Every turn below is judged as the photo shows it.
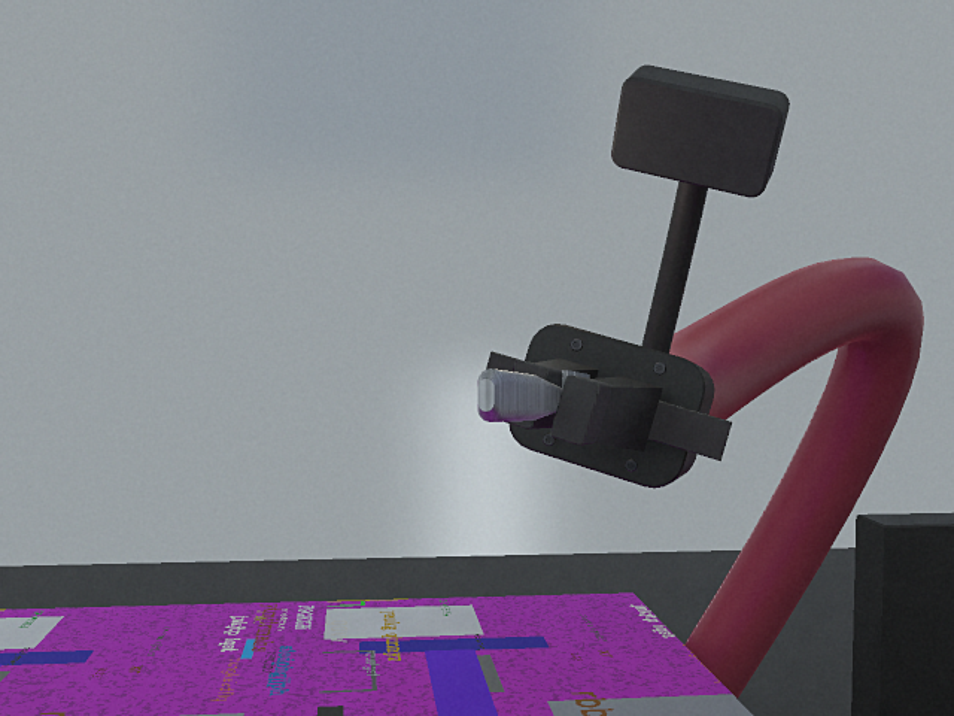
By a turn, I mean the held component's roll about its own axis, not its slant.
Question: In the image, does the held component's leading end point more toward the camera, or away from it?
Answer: toward
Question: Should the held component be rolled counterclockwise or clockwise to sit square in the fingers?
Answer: clockwise
